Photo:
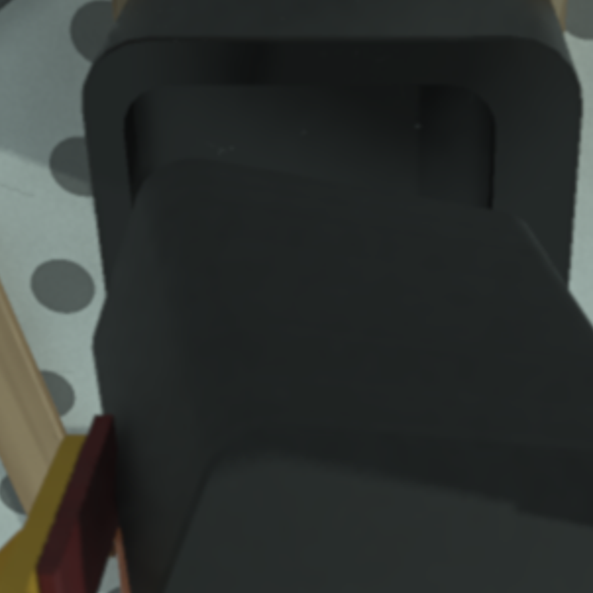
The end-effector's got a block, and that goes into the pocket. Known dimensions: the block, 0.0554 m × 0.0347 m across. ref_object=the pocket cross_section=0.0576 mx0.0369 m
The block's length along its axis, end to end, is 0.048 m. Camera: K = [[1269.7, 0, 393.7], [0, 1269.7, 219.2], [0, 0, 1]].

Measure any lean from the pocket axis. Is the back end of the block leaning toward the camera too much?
No
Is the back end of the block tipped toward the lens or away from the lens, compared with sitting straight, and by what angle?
Away from the lens, 4°
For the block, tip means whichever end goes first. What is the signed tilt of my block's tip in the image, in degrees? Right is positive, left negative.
-17°
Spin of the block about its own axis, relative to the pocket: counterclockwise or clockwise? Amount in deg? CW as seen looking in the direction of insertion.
21° clockwise
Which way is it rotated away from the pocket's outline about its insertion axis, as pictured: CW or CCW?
CW
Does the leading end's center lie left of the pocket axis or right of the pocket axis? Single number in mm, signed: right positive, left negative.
2.3
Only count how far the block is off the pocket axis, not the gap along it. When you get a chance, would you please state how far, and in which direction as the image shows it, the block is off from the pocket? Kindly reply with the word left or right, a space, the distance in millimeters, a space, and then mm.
right 2.3 mm
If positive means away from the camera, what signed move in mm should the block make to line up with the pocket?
+3.2 mm
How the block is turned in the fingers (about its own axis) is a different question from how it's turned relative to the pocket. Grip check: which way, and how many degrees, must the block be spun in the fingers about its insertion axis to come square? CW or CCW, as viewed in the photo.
CCW 22°
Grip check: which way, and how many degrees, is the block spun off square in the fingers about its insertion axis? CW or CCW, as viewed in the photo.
CW 22°
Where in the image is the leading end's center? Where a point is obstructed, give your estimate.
[317, 292]
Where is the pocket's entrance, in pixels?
[311, 193]
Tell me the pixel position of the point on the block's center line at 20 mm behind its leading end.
[357, 390]
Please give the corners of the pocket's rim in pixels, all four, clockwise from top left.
[118, 85], [498, 84], [489, 291], [141, 292]
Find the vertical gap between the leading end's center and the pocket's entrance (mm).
34.4
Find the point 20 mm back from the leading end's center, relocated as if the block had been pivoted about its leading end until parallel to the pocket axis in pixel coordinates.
[309, 380]
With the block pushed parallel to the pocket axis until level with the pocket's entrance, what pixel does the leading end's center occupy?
[328, 176]
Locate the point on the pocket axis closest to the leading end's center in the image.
[298, 310]
